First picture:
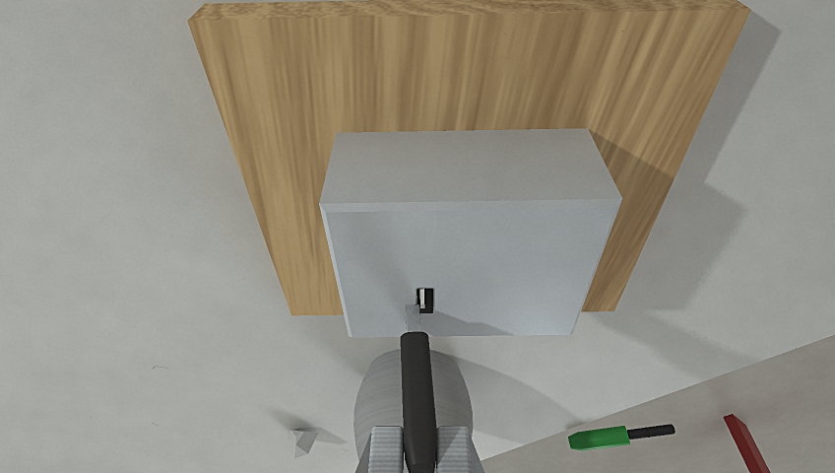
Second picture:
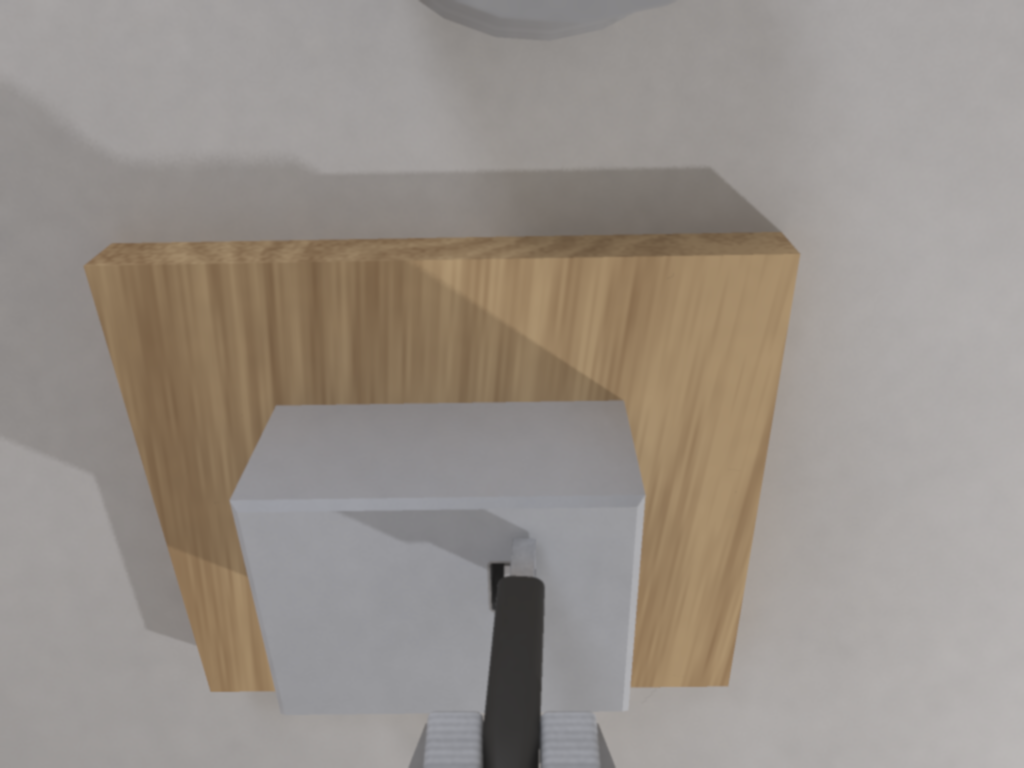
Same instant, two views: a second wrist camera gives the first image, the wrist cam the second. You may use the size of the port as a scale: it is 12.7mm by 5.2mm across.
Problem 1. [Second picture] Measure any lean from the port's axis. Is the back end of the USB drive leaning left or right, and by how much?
Left, 3.3°
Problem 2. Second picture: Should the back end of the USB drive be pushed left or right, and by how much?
Right, 3.3°
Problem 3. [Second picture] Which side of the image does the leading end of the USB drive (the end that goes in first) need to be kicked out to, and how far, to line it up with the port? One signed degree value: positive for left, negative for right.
3.3°
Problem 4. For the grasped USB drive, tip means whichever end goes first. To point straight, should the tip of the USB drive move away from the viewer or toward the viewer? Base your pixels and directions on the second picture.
away
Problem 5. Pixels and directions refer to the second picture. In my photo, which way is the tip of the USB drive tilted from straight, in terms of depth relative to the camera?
Toward the camera
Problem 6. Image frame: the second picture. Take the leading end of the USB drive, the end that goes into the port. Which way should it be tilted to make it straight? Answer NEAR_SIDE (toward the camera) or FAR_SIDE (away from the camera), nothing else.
FAR_SIDE
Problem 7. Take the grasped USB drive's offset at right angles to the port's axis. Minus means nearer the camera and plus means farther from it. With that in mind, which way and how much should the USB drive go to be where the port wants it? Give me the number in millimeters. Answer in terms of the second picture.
+7.3 mm
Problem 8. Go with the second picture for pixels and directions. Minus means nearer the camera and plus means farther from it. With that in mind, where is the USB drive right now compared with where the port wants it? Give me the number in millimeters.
-7.3 mm
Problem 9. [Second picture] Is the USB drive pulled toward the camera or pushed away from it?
pulled
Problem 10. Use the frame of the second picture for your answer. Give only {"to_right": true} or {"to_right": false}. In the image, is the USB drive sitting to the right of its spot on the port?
{"to_right": true}
